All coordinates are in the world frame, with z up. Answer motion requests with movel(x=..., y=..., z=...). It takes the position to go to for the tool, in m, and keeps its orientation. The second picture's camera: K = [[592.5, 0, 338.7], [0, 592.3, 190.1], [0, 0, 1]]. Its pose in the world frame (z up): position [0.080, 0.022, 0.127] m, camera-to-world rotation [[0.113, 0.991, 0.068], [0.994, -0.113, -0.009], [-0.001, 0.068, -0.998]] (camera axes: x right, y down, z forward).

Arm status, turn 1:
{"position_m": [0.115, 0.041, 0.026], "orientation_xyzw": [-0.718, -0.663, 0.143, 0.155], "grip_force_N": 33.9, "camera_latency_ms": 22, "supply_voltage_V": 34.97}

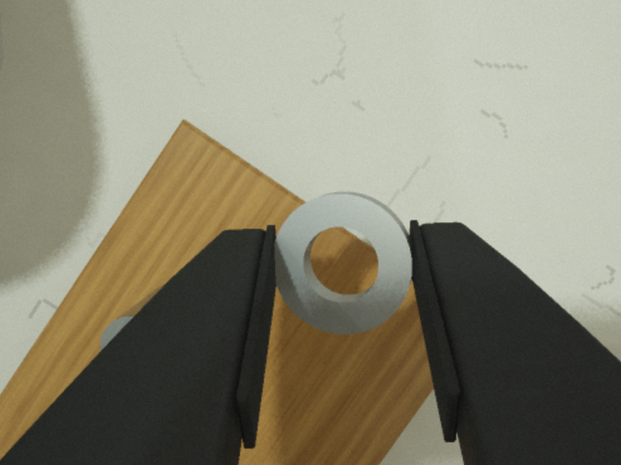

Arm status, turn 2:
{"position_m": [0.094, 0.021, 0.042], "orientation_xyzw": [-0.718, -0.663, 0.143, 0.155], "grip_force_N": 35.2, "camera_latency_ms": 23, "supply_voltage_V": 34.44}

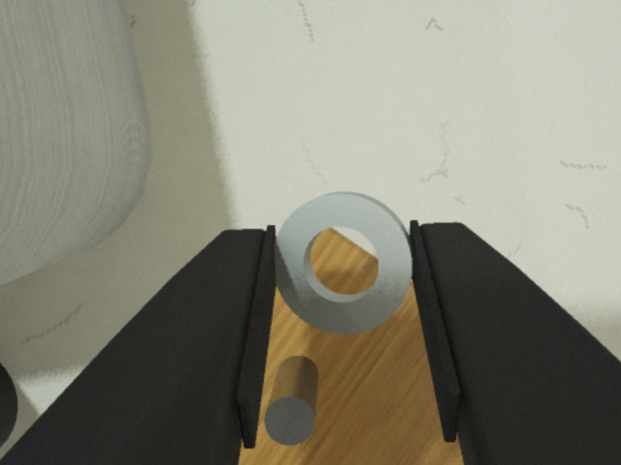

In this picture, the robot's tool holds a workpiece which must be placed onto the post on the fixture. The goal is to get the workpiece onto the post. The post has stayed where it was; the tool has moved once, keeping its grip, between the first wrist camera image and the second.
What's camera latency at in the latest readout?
23 ms
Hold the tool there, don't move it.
movel(x=0.094, y=0.021, z=0.042)
